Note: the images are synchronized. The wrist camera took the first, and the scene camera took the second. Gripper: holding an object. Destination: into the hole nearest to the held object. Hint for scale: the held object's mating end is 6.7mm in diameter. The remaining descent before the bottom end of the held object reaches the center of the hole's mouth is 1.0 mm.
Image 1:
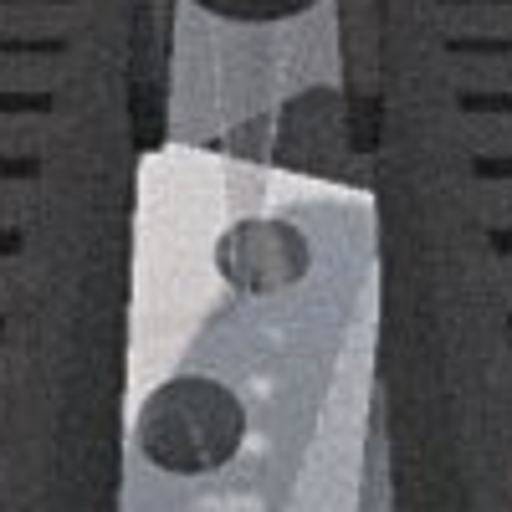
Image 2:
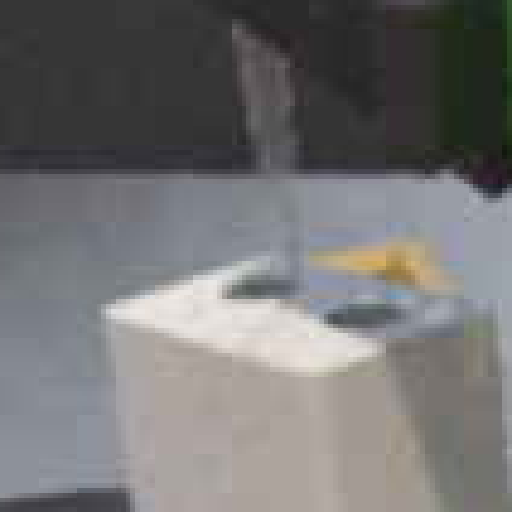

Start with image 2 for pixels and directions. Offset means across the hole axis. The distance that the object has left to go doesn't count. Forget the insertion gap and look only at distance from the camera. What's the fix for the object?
Move it away from the camera.
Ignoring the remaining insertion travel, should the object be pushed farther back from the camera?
Yes.
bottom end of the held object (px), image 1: [241, 298]
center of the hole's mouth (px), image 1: [261, 254]
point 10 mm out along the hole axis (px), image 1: [263, 182]
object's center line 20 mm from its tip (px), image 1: [247, 140]
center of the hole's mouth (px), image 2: [261, 289]
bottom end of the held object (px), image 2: [293, 288]
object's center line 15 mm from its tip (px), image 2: [276, 158]
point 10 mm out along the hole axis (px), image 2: [250, 204]
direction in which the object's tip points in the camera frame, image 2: [0.15, 0.95, 0.28]
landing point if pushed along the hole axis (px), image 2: [295, 297]
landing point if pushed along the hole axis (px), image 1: [241, 305]
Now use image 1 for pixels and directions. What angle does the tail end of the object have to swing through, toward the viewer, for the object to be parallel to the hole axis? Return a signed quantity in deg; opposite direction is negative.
1
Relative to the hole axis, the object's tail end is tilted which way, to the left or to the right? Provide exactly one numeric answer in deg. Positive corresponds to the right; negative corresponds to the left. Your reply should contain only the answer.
1
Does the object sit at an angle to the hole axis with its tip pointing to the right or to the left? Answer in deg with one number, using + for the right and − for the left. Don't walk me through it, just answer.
-1
